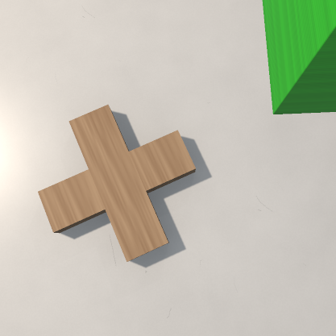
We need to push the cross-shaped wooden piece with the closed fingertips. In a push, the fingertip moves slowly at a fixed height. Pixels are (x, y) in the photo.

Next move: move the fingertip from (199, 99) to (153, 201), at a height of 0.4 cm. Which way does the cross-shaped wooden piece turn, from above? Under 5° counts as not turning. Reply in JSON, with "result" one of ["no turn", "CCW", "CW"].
{"result": "CW"}
